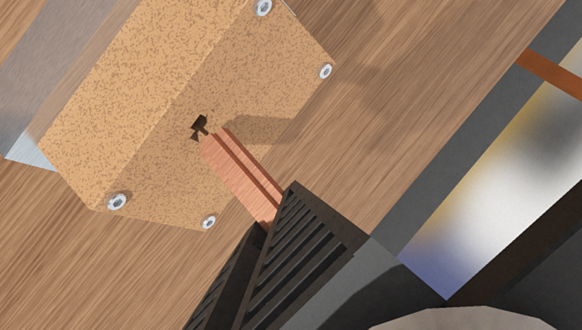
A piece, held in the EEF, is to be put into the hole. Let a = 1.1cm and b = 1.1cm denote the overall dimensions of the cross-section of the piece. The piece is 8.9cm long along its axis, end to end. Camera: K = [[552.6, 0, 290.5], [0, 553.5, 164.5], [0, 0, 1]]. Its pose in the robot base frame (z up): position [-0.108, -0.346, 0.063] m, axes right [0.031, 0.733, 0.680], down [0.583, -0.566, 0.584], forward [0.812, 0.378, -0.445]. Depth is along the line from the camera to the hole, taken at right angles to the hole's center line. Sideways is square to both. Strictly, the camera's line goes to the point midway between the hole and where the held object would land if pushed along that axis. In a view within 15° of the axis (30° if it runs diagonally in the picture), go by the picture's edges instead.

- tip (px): (213, 140)
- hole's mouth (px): (205, 126)
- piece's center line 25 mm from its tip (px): (263, 197)
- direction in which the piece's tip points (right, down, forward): [-0.64, -0.70, 0.31]
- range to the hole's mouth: 17.9 cm
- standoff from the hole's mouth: 5.7 mm
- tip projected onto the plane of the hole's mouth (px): (202, 130)
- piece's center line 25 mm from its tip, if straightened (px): (265, 188)
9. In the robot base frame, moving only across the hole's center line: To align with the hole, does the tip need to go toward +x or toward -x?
-x
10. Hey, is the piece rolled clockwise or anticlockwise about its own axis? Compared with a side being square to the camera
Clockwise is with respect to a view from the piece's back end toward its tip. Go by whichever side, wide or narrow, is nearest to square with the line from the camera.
anticlockwise
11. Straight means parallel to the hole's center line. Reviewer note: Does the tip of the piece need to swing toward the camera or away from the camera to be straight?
The tip needs to swing 9° away from the camera.
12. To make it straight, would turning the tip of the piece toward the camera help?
No
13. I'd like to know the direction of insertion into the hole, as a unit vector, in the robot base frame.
[0.00, 0.00, -1.00]
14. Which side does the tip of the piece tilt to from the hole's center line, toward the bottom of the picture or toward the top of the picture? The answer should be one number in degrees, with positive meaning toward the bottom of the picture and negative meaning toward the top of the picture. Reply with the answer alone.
-6
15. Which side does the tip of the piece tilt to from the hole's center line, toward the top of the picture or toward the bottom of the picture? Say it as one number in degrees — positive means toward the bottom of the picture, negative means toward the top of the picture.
-6
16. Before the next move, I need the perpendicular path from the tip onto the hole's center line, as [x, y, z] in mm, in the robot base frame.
[-1.1, 1.2, 0.0]
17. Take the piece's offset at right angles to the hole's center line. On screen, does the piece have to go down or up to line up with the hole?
Up
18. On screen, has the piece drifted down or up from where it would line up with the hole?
Down
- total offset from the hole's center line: 1.7 mm
